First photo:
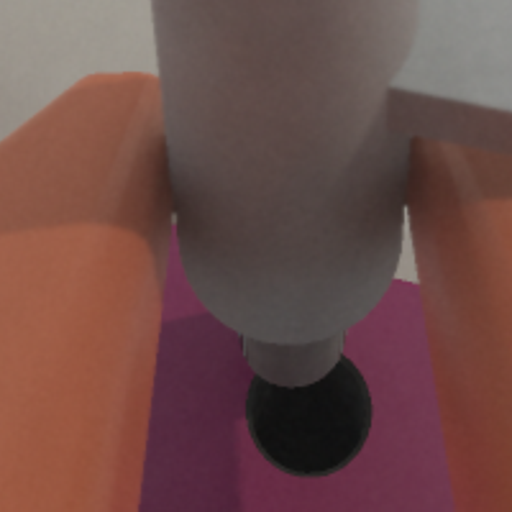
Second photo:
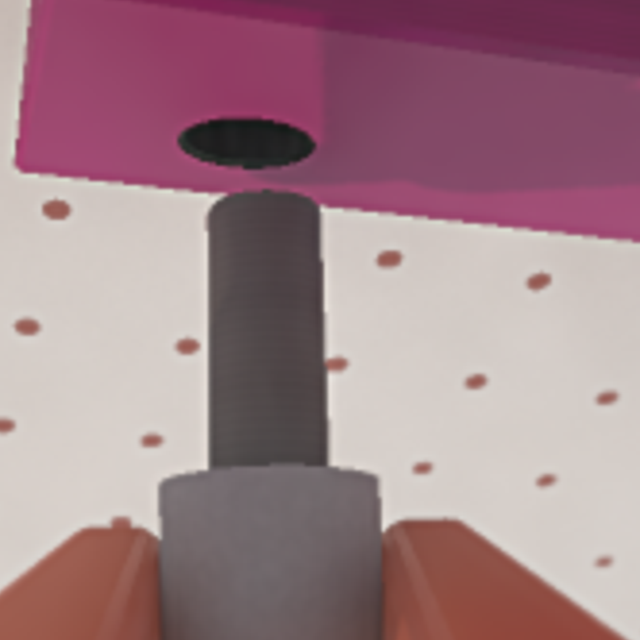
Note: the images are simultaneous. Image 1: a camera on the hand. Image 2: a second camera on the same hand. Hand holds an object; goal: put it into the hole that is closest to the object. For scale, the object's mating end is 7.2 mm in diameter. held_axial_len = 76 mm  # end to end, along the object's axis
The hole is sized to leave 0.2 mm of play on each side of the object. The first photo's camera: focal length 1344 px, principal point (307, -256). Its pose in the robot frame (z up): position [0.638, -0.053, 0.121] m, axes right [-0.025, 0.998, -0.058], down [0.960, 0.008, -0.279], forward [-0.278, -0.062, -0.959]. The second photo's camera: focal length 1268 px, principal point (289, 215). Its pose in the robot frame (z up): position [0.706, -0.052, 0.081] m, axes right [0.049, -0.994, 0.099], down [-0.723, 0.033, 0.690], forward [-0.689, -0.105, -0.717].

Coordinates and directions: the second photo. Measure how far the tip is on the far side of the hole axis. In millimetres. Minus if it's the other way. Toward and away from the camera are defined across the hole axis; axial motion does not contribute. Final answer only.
3.9
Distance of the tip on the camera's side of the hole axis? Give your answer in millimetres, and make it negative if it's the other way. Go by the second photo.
-3.9
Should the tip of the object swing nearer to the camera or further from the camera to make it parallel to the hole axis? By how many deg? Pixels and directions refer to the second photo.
Nearer, 2 degrees
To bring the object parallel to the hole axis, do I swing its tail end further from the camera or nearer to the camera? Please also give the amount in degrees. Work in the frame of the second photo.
Further, 2 degrees
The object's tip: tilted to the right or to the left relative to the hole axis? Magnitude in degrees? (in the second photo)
Left, 3 degrees
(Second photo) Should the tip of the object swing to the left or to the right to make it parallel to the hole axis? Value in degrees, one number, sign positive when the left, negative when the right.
-3
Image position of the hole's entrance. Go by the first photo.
(308, 408)
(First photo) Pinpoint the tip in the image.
(292, 332)
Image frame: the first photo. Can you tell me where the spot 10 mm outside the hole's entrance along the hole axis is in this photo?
(317, 353)
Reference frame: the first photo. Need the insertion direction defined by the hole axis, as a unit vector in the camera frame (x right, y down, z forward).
[-0.05, 0.69, 0.72]
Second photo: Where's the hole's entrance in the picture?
(246, 144)
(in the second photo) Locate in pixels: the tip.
(264, 209)
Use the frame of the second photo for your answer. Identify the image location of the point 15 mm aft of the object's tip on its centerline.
(268, 445)
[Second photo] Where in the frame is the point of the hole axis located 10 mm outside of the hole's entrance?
(240, 302)
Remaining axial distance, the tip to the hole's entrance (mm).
2.8 mm
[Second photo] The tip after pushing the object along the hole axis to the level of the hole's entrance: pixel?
(265, 167)
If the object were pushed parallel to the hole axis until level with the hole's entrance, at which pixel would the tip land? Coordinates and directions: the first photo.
(290, 347)
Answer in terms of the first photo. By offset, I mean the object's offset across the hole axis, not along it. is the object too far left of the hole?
yes
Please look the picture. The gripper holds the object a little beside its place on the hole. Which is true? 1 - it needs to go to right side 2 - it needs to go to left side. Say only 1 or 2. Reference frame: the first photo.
1
